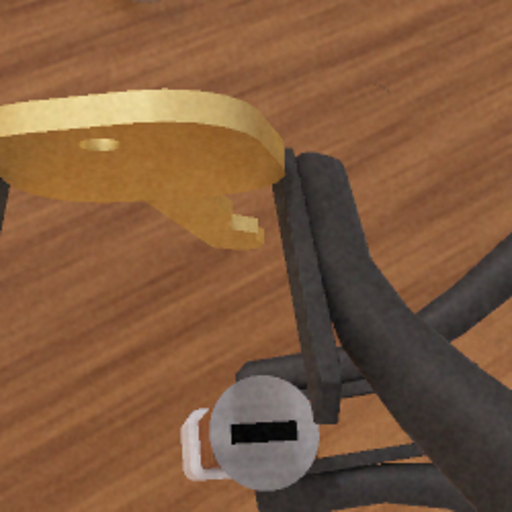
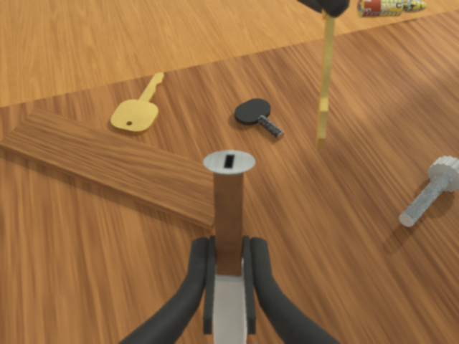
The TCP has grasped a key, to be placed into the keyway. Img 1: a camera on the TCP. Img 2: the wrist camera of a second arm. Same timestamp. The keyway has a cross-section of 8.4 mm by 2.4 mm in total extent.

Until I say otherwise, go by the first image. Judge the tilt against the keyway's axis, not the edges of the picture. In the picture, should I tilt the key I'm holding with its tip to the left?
Yes
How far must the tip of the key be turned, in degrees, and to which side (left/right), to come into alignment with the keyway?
19 degrees, left
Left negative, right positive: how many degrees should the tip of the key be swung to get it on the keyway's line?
-19°
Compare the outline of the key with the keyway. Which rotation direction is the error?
Clockwise
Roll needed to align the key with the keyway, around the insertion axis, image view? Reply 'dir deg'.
ccw 3
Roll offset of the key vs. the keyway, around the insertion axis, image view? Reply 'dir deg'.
cw 3
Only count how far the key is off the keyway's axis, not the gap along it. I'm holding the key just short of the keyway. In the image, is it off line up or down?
up
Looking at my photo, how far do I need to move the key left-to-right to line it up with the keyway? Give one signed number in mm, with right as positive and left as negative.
+2 mm
